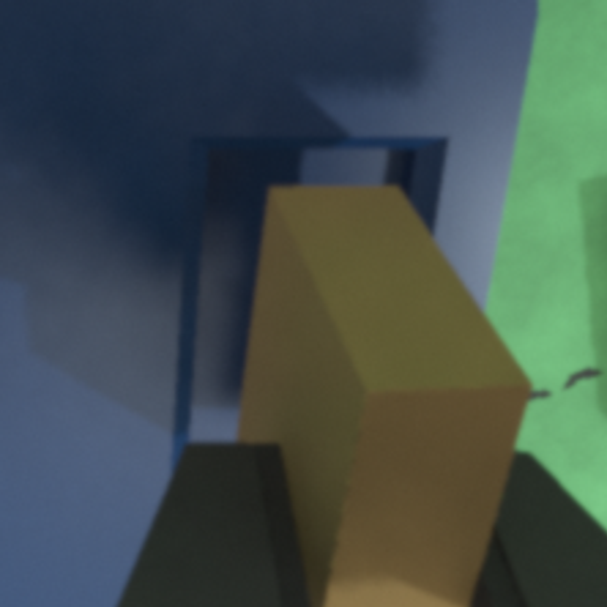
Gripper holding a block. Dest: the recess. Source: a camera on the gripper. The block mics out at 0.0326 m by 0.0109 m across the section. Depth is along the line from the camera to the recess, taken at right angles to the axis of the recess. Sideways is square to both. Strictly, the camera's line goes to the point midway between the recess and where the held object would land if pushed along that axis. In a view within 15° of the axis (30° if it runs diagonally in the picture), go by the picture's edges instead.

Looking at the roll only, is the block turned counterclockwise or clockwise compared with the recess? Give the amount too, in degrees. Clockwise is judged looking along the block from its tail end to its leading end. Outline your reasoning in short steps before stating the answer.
Across its leading end, its midline runs from (248, 346) to (366, 342)
Matched to the recess, that would run from (248, 347) to (366, 341)
So it's rolled about 1° clockwise
So: clockwise, 1 deg

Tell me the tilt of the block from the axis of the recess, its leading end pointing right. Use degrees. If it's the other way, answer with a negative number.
-1

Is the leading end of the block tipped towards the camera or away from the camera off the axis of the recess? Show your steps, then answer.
If it were straight, the block would be seen about 36° from end-on
It's seen about 42° from end-on
Its tail end leans 42 - 36 = 6° away from the camera, so its leading end points towards the camera
So: towards

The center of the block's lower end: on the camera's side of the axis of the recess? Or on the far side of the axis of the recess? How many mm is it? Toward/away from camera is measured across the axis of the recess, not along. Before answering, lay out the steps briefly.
Leading end at (307, 344), recess at (297, 355)
Gap along the axis ≈ 3.2 mm
Pushed straight in, it lands at (299, 324)
Its miss has a component of 28.9 px towards the camera
Scale that way ≈ 8.99 px/mm
Offset = 28.9 / 8.99 = 3.2 mm
So: camera's side, 3.2 mm

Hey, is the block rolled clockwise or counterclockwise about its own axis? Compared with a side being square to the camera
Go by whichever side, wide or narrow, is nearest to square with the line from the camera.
clockwise

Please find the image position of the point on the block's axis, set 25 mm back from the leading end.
(405, 573)

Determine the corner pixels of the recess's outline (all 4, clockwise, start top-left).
(211, 158), (423, 158), (370, 523), (187, 528)

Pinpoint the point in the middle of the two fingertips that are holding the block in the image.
(353, 460)

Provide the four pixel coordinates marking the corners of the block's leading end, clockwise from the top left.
(269, 186), (396, 185), (340, 477), (230, 483)

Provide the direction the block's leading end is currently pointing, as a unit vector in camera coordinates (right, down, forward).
[-0.13, -0.45, 0.88]

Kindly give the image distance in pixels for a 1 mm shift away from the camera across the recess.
8.9

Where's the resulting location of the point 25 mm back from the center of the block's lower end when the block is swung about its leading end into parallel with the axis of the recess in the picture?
(390, 552)
